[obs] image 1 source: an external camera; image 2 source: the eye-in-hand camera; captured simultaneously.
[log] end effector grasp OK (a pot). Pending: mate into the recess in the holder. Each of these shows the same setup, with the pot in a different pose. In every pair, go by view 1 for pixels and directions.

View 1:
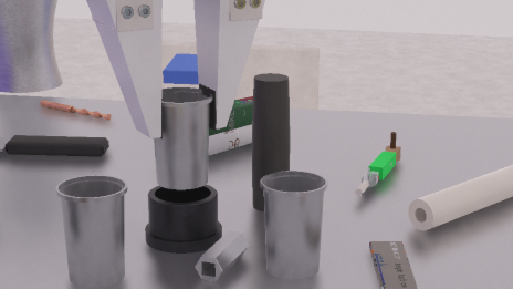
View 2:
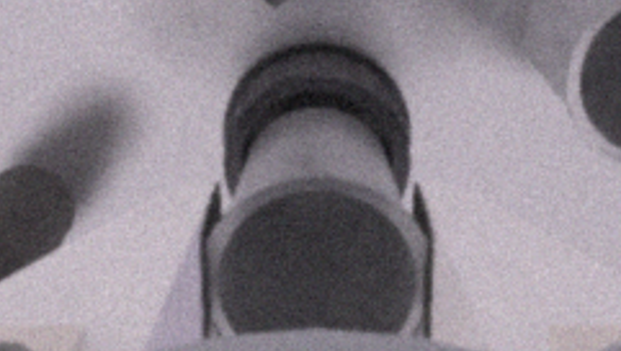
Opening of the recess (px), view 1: (182, 192)

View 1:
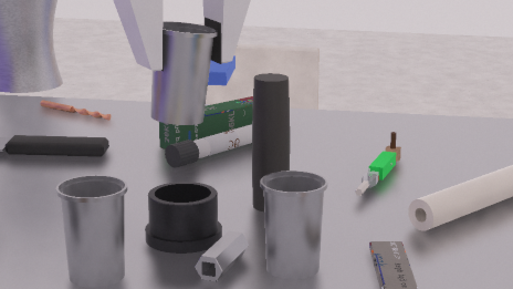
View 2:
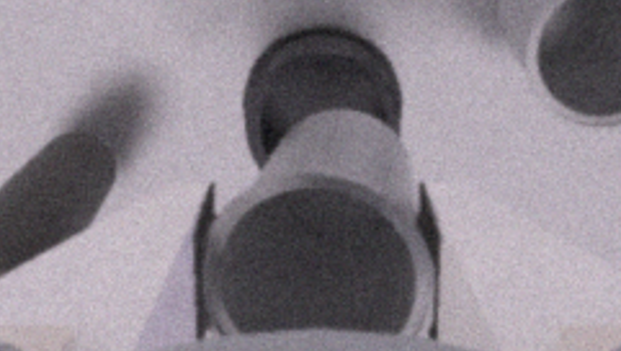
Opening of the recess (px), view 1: (182, 192)

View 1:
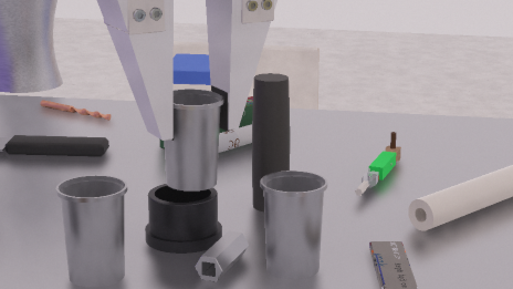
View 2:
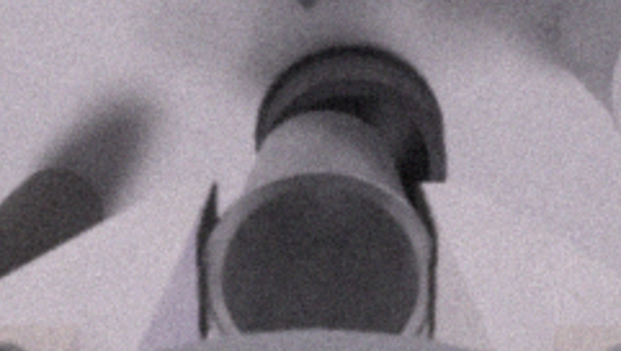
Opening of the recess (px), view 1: (182, 192)
